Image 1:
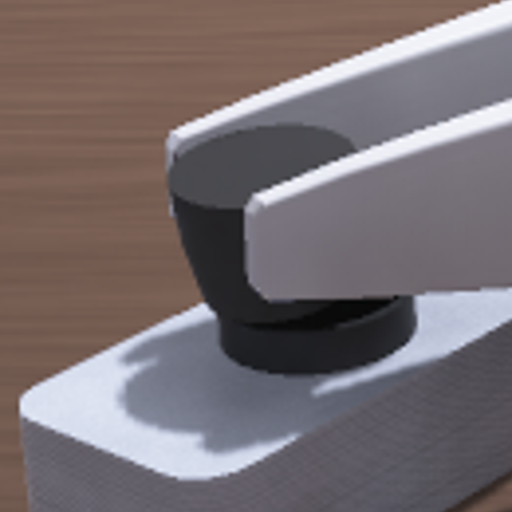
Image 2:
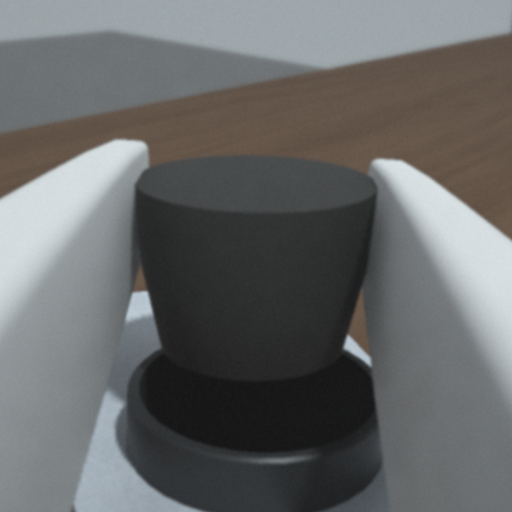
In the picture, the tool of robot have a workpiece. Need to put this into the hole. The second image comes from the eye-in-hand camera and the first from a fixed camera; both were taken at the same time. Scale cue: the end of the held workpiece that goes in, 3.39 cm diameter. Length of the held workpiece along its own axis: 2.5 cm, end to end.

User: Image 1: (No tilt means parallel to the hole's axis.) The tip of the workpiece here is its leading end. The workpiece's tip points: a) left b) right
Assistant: b
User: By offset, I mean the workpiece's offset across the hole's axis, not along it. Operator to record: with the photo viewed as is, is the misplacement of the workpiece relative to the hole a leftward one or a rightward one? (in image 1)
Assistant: Leftward
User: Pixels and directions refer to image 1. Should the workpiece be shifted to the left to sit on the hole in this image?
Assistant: No
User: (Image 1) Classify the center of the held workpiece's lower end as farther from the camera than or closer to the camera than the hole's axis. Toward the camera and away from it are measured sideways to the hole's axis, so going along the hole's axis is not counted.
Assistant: Closer
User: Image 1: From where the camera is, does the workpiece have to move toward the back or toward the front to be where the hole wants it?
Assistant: back
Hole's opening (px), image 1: (315, 288)
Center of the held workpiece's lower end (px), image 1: (277, 286)
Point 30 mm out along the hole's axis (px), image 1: (303, 142)
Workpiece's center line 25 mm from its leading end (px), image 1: (262, 167)
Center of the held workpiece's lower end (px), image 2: (252, 340)
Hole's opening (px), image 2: (259, 385)
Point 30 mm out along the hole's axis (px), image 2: (271, 190)
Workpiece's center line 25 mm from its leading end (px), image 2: (256, 183)
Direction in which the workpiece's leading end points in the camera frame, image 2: [-0.04, 0.97, 0.23]
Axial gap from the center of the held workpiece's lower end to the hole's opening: 3.1 mm
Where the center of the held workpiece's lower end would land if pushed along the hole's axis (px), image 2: (251, 358)
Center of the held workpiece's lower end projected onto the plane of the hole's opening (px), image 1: (278, 301)
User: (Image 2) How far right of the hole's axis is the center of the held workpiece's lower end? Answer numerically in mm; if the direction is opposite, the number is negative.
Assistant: -1.4
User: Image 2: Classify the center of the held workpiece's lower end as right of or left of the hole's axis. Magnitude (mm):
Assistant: Left, 1.4 mm
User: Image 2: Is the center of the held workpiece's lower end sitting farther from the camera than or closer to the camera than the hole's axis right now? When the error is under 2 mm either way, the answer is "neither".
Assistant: Farther
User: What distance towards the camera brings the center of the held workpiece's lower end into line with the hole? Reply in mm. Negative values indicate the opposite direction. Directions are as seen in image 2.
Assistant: 8.2
